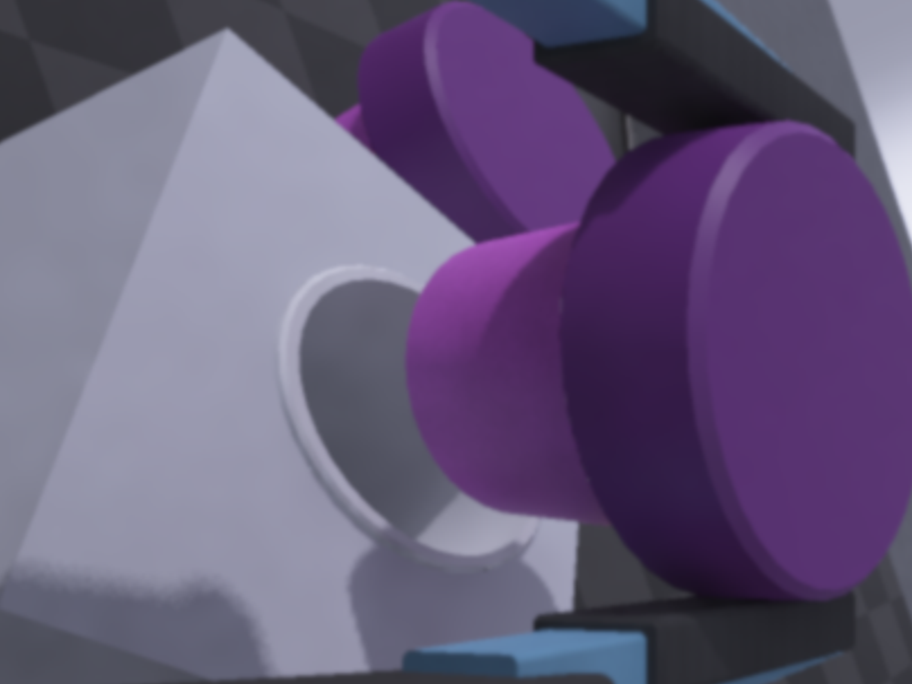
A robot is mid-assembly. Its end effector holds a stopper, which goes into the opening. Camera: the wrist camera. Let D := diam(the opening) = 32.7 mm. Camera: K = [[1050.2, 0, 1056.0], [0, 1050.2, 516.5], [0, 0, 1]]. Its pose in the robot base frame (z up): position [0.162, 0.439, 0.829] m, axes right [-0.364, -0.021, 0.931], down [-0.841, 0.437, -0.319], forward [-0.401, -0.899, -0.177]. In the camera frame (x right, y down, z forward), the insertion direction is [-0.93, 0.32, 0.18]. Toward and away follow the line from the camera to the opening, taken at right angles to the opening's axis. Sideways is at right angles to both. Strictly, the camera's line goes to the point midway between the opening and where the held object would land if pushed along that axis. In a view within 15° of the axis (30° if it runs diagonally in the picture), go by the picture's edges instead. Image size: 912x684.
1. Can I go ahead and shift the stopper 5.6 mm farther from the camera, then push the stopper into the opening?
No. Swing the stopper's back end 15° up in the image and 11° farther from the camera, pivoting on its leading end. Then make that move, and slide it straight in.

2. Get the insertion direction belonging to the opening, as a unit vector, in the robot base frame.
[0.00, 0.00, -1.00]

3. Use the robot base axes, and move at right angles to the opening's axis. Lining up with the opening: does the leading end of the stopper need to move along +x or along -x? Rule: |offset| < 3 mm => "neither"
neither

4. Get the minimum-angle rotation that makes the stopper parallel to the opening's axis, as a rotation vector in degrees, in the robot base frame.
[13, 14, 0]

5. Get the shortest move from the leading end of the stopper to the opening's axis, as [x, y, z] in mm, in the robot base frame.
[-0.8, -5.5, 0.0]

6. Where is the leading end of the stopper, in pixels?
(521, 380)

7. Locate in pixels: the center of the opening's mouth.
(433, 417)

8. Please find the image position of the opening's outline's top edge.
(353, 280)

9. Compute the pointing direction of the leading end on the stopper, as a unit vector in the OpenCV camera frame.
[-0.96, 0.00, 0.27]

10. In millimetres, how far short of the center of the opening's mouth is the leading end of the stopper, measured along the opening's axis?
15.4 mm

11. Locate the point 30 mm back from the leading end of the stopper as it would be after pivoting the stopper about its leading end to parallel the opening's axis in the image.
(773, 278)

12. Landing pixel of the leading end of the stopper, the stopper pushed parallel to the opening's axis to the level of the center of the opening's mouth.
(401, 429)
